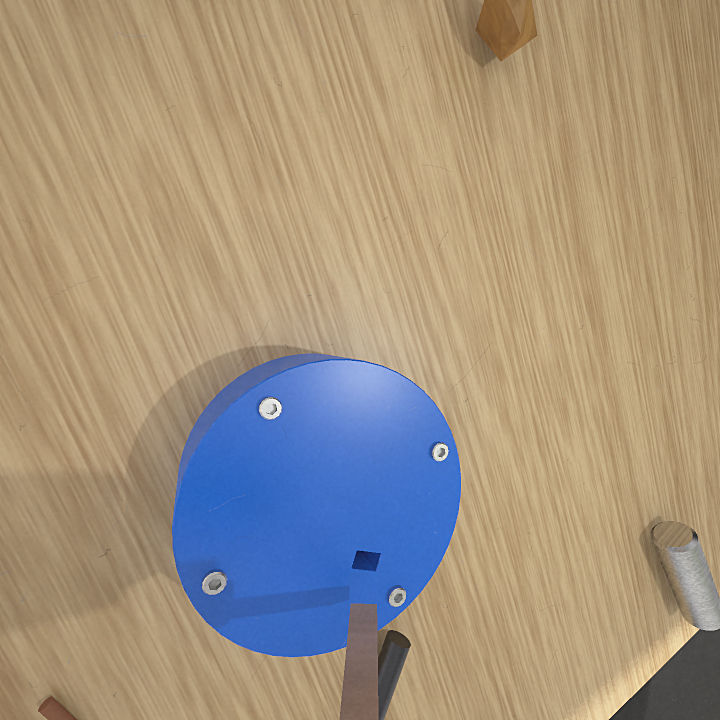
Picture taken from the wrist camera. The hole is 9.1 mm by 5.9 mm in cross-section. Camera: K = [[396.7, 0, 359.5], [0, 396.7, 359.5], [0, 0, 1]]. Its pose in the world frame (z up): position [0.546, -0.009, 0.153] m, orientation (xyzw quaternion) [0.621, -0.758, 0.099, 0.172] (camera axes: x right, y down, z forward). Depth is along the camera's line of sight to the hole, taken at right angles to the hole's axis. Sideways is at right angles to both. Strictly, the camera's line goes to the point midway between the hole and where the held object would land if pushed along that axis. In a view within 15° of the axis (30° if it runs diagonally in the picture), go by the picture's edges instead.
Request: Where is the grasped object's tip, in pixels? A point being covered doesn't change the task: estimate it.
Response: (363, 611)

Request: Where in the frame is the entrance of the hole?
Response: (366, 561)

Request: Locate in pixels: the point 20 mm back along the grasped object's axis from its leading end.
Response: (361, 662)

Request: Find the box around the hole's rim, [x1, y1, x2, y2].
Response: [351, 550, 381, 571]

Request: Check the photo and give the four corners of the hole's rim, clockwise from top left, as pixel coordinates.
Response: (357, 550), (381, 553), (375, 571), (351, 568)

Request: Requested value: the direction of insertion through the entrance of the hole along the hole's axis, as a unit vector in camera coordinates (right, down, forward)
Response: [-0.38, -0.06, 0.92]

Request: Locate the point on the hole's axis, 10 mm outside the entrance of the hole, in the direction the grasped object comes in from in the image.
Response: (379, 578)

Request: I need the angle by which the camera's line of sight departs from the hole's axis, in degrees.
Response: 38.1

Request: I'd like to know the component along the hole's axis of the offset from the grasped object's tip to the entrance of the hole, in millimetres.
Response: 9.3

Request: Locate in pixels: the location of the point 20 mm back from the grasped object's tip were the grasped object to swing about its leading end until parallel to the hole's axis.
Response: (394, 662)

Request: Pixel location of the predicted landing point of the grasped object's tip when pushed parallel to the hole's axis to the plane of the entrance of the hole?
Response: (352, 593)

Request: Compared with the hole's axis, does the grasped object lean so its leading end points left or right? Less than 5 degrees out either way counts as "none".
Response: Right

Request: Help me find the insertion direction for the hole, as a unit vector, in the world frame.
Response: [0.00, 0.00, -1.00]

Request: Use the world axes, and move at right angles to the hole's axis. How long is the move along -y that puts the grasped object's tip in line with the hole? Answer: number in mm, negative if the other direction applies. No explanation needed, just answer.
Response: 6.6

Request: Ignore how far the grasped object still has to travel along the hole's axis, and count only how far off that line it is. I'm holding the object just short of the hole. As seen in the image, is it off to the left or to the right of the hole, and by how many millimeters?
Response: To the left, 9.1 mm

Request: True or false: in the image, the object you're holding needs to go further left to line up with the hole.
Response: False

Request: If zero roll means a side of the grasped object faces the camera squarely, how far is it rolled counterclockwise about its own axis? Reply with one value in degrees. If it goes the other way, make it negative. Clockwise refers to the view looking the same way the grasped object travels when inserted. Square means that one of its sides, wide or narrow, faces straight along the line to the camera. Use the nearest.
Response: 2.1

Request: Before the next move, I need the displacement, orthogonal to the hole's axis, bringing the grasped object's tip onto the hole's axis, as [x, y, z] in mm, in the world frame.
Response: [8.5, -6.6, 0.0]

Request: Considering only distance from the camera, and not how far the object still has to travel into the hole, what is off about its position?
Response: It is too far from the camera

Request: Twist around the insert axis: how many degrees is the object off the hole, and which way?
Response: 17.7°, counterclockwise

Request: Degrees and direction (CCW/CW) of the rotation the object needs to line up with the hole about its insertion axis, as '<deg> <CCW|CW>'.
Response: 17.7 CW

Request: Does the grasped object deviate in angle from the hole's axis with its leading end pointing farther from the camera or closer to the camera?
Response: Farther
